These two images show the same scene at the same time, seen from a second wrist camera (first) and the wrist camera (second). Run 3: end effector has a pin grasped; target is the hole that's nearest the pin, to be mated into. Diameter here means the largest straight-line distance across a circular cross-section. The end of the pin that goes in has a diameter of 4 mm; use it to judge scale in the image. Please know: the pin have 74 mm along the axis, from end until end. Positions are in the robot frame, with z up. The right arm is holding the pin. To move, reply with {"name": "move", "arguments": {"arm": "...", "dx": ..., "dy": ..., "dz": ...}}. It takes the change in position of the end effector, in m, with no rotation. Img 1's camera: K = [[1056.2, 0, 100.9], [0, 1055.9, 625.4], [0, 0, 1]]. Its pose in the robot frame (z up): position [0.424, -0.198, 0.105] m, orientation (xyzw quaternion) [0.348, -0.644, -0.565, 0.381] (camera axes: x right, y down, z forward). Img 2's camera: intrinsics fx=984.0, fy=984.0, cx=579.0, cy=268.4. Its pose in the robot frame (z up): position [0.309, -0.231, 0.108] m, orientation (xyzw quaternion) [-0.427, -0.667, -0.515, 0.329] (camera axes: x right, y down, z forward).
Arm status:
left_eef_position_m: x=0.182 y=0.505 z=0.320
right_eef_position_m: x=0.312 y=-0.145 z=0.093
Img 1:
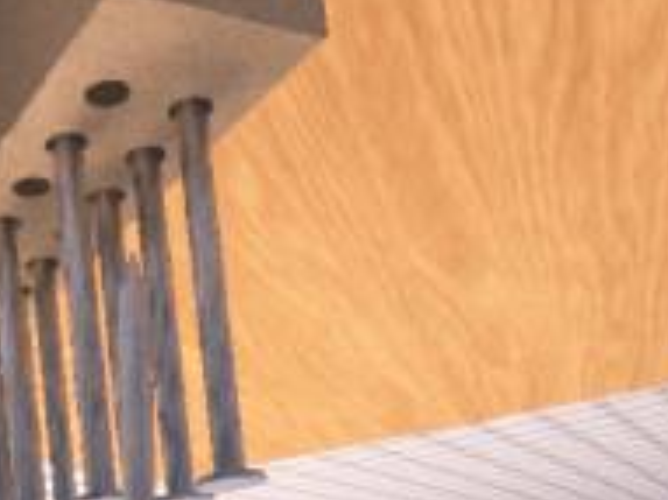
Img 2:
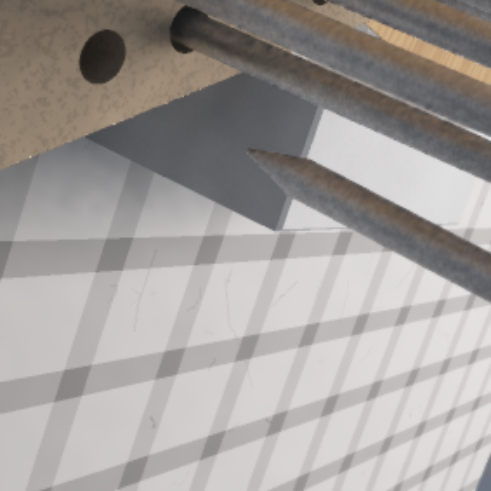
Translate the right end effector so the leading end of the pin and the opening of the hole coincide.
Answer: {"name": "move", "arguments": {"arm": "right", "dx": -0.002, "dy": 0.002, "dz": -0.022}}
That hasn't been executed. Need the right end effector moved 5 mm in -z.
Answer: {"name": "move", "arguments": {"arm": "right", "dx": 0.000, "dy": 0.000, "dz": -0.005}}
